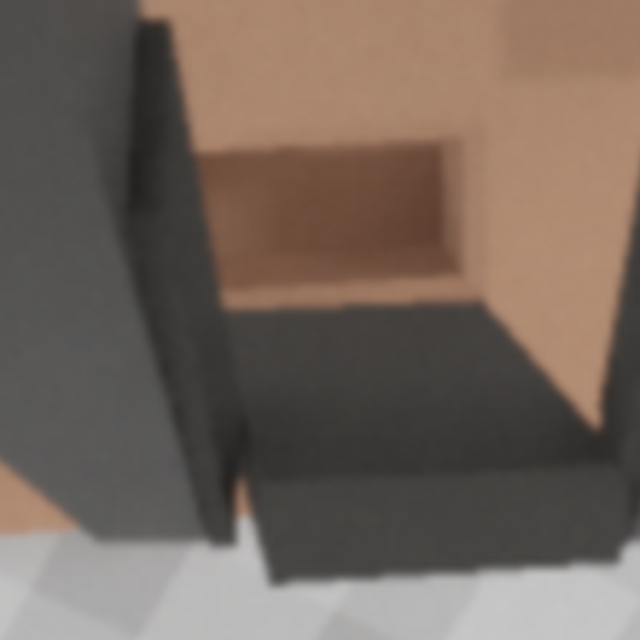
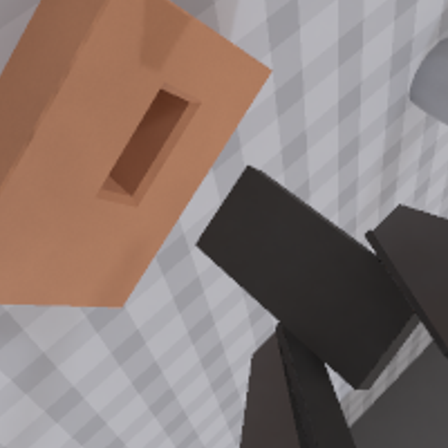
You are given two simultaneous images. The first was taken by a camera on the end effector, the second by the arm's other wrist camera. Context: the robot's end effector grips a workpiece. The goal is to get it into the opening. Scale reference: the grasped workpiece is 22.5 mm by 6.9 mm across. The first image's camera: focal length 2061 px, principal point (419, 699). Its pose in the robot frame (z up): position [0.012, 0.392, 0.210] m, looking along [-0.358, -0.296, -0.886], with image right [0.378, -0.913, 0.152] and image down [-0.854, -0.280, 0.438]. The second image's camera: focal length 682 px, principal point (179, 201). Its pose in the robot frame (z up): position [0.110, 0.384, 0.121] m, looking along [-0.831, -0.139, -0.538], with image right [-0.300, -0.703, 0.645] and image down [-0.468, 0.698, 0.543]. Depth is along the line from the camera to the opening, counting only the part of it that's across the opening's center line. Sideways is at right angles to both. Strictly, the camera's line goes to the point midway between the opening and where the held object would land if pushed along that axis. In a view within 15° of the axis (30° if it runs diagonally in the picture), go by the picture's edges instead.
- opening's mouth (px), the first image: (315, 220)
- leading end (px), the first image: (349, 344)
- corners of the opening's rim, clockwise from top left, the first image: (155, 157), (467, 140), (468, 281), (166, 300)
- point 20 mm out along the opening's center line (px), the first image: (341, 275)
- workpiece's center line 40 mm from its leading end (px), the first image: (424, 481)
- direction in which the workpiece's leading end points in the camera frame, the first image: [-0.16, -0.38, 0.91]
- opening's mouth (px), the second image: (149, 148)
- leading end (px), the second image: (228, 207)
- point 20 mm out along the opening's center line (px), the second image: (203, 191)
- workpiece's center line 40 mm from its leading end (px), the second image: (359, 314)
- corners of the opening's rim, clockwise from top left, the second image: (164, 91), (194, 105), (136, 200), (103, 192)
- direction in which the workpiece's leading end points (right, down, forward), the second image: [-0.61, -0.53, 0.59]
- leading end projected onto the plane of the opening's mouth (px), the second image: (159, 152)
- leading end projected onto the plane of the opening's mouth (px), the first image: (316, 267)
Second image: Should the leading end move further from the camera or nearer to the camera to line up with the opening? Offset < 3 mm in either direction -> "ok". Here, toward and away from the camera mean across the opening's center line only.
nearer
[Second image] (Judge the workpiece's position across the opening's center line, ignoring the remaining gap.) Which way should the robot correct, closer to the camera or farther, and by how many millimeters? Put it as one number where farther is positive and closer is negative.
-4.3 mm
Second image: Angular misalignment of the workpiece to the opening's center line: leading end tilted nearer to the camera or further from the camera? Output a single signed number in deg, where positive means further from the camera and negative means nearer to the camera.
3
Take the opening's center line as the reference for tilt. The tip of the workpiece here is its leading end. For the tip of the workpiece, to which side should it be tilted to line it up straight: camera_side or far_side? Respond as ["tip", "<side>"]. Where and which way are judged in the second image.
["tip", "camera_side"]
